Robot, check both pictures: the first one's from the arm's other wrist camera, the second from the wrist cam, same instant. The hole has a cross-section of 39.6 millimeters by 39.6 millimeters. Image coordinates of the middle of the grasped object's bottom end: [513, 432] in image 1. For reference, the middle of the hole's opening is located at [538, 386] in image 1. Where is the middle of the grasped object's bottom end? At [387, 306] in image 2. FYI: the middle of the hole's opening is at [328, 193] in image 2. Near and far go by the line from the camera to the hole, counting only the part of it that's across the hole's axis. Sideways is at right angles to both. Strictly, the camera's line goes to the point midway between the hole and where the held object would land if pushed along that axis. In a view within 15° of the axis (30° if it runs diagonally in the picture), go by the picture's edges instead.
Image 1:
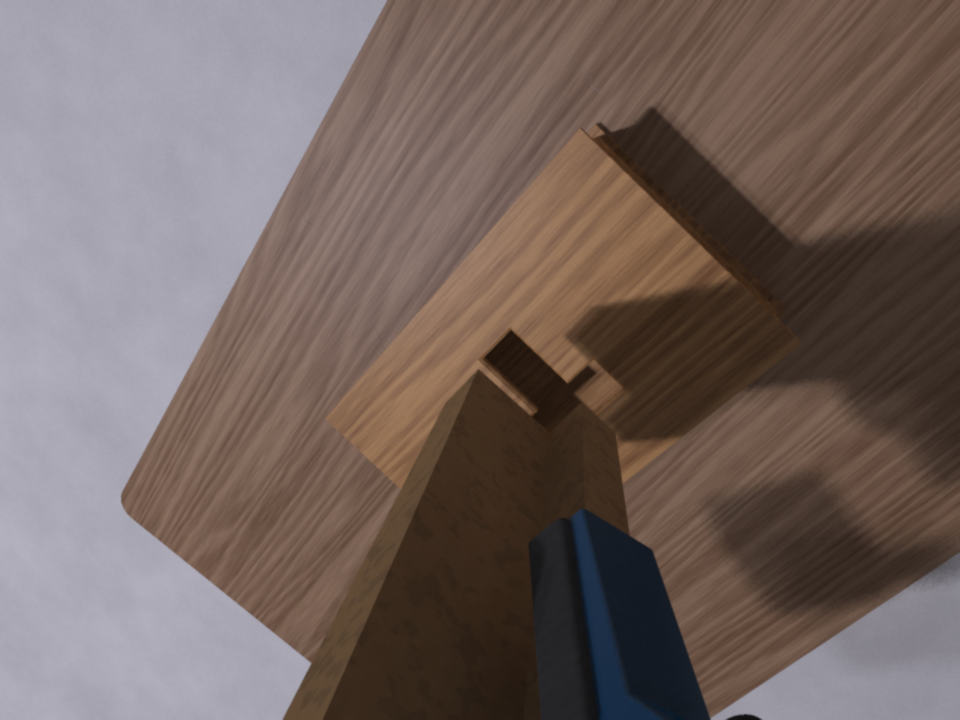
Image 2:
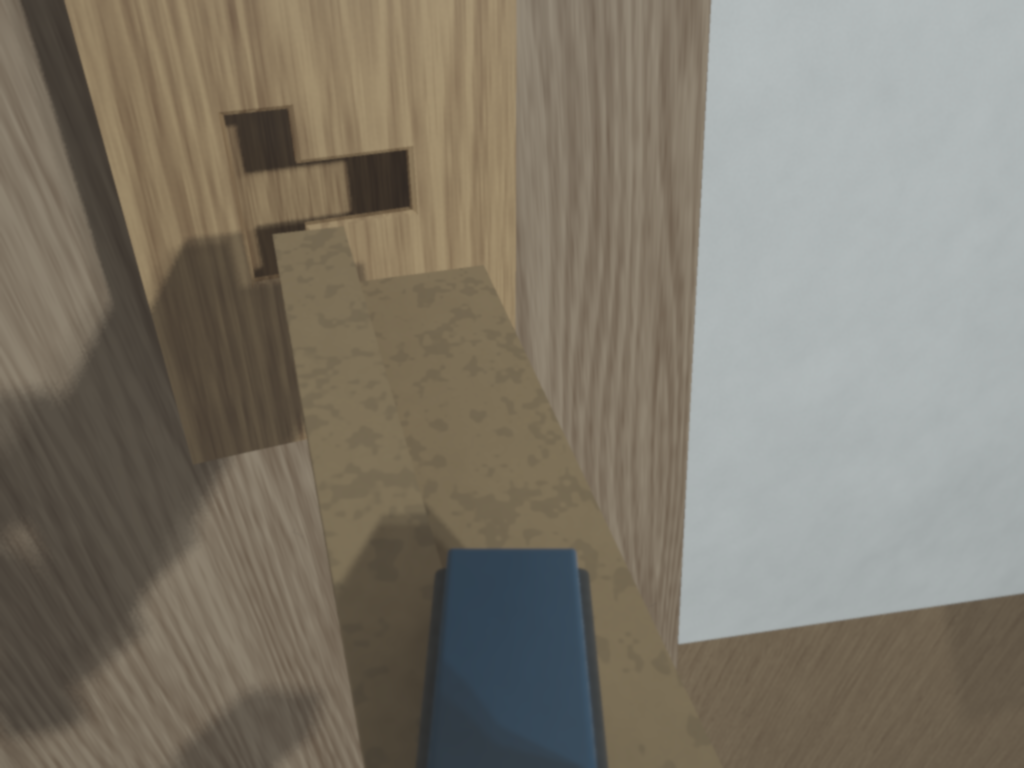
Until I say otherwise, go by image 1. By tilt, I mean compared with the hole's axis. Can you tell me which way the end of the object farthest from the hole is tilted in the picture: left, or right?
Right
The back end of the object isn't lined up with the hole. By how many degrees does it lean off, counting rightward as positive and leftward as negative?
+6°
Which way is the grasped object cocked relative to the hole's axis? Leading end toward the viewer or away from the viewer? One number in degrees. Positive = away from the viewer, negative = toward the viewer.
7
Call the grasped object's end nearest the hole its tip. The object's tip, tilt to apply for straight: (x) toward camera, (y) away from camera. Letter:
x
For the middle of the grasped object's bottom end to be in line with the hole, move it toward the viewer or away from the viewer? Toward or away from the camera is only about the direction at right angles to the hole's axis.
Away
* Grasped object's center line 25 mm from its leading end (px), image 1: [505, 473]
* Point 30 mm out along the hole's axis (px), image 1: [518, 424]
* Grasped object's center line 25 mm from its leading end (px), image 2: [414, 392]
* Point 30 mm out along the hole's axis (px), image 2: [357, 245]
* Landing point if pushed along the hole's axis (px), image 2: [339, 216]
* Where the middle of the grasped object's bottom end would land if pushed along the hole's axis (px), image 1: [547, 371]
